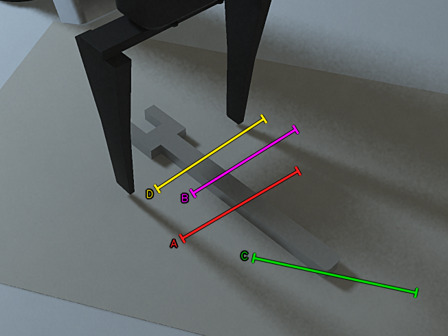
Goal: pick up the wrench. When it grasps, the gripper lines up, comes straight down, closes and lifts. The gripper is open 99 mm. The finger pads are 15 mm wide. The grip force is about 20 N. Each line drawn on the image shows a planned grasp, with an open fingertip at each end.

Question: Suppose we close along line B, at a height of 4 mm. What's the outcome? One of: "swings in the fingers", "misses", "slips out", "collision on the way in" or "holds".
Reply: holds
